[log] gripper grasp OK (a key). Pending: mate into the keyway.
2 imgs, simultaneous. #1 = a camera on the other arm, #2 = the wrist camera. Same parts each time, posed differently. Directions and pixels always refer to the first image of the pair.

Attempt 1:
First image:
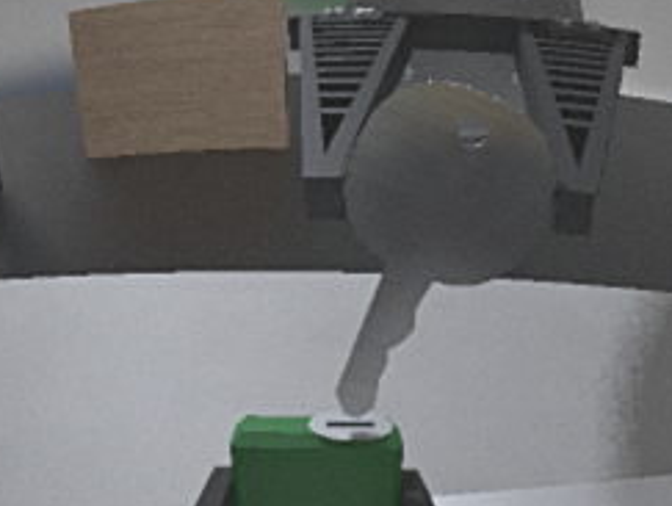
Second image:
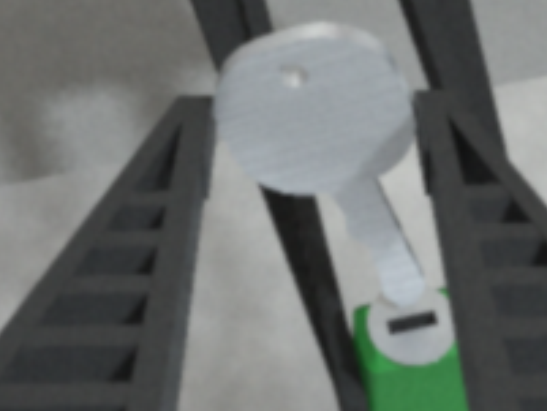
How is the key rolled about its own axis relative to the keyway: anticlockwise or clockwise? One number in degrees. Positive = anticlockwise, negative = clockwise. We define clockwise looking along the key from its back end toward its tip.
-12
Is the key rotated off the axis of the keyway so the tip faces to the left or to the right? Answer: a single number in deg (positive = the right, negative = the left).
-18
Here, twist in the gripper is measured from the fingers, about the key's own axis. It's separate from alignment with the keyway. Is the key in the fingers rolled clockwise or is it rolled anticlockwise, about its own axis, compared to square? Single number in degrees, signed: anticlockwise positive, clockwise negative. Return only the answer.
-2
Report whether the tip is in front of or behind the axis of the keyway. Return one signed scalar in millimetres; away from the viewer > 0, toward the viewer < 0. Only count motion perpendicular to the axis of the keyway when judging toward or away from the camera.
-2.1
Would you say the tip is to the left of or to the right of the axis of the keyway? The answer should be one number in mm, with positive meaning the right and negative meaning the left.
0.1
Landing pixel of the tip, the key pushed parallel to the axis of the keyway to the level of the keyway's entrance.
(351, 429)
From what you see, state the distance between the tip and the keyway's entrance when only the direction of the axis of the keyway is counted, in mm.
2.6

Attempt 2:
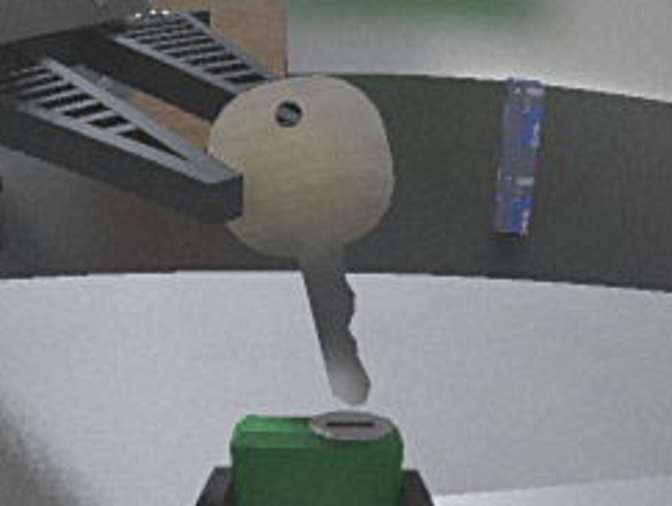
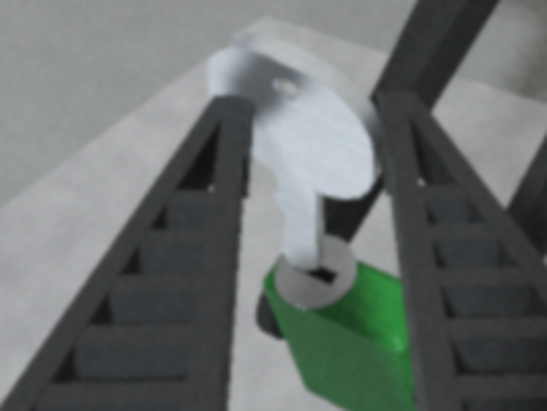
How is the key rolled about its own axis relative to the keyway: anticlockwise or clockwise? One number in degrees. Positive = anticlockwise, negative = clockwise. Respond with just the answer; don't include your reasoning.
3
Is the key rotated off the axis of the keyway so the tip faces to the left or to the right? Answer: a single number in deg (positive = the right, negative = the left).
15
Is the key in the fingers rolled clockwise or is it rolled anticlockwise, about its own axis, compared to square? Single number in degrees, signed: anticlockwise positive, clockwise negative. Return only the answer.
-32
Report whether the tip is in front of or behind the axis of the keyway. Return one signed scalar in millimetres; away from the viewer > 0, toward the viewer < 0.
1.4
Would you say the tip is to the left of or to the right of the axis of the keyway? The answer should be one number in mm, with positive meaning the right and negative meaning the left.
1.1
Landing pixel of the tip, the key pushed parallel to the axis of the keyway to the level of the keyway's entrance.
(357, 421)
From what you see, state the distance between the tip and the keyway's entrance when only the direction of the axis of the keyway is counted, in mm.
3.0

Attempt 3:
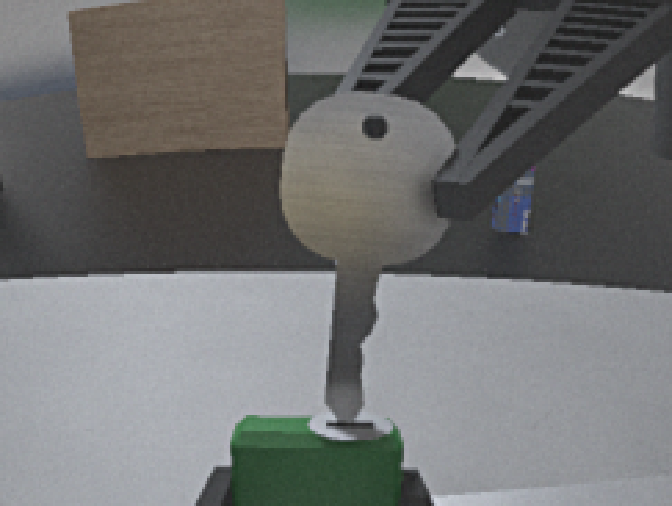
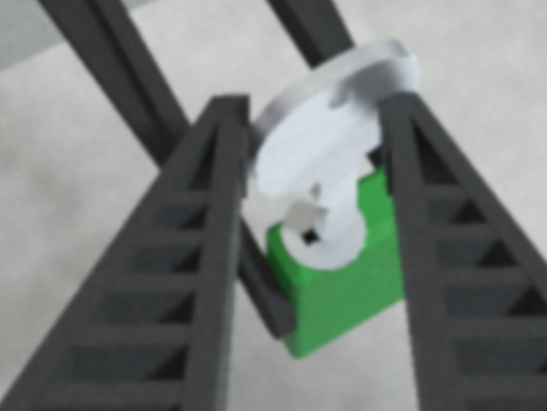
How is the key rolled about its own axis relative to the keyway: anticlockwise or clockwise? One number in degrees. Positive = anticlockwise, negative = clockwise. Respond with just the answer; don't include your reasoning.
1
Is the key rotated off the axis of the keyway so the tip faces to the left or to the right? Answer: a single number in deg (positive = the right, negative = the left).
-3
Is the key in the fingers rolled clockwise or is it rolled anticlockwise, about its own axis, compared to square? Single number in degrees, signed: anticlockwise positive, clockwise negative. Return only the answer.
30
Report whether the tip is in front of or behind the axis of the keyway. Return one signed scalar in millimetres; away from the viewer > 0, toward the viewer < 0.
1.1
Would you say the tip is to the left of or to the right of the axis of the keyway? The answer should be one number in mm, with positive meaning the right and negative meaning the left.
-0.9
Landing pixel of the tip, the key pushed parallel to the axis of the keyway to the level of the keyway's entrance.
(345, 422)
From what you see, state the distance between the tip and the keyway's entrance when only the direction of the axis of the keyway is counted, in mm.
0.3
